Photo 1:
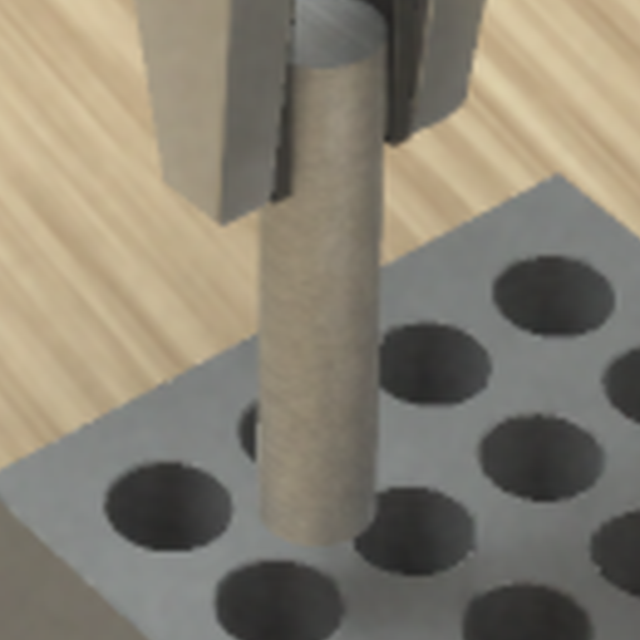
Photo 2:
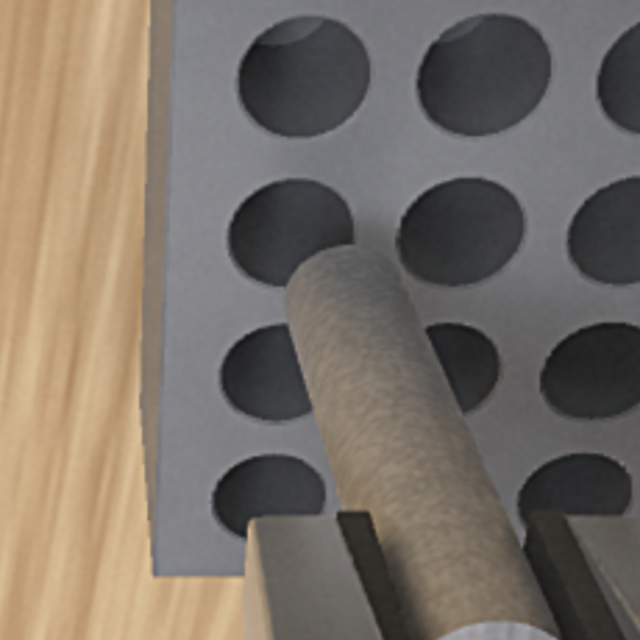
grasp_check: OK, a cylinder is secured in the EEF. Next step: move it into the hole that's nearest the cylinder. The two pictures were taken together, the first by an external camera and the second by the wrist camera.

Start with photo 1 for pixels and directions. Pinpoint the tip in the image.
(316, 507)
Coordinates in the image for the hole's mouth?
(279, 603)
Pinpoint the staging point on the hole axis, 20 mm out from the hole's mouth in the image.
(288, 458)
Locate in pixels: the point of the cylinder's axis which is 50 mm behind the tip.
(322, 91)
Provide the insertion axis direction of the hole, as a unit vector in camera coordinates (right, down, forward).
[-0.05, 0.70, 0.71]
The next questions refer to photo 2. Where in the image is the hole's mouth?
(291, 236)
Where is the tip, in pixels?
(343, 299)
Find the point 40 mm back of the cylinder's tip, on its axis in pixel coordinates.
(433, 542)
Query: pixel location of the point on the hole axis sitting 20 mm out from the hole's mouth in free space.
(317, 343)
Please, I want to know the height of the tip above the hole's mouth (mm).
11.6 mm
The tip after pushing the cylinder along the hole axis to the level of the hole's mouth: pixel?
(327, 239)
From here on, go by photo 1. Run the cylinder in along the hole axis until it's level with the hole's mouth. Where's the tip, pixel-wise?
(311, 590)
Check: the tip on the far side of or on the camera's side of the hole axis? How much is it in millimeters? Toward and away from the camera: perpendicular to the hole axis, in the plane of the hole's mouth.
Far side, 2.1 mm
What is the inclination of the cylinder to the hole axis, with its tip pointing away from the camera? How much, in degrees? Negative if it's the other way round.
-4
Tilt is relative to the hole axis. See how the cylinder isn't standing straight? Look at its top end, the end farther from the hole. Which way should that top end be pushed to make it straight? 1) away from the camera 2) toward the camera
2
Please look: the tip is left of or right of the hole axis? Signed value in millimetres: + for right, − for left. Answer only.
3.0
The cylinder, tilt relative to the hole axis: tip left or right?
Right
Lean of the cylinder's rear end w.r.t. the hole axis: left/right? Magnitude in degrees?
Left, 2 degrees
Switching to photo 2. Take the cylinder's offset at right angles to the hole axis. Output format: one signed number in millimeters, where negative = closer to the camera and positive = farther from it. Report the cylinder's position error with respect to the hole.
1.5
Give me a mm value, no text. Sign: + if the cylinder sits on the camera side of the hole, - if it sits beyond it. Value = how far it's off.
-1.5
